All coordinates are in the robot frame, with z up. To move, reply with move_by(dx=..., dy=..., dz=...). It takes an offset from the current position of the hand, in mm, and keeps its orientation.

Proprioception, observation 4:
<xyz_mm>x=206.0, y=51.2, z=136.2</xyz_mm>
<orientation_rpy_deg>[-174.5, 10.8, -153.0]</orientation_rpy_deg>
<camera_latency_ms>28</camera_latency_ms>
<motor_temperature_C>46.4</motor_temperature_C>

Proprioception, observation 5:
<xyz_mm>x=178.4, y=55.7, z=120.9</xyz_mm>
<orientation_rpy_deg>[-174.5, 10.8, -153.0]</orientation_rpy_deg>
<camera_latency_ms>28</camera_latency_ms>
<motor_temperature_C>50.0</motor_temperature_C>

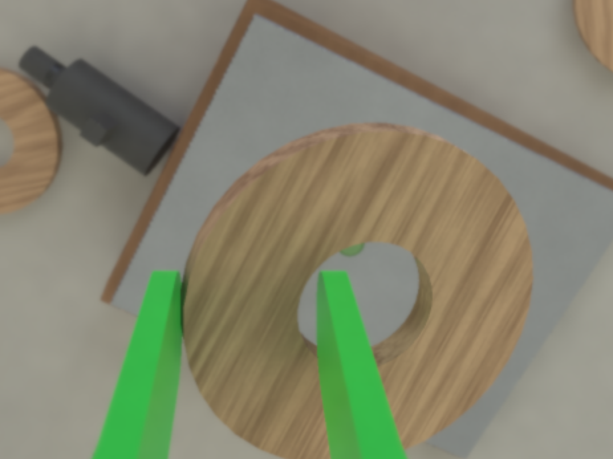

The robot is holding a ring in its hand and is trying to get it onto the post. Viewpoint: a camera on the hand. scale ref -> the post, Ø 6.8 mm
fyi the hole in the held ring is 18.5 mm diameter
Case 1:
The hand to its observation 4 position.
move_by(dx=27.6, dy=-4.5, dz=15.3)

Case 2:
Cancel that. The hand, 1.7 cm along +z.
move_by(dx=0.0, dy=0.0, dz=17.0)

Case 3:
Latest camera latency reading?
28 ms
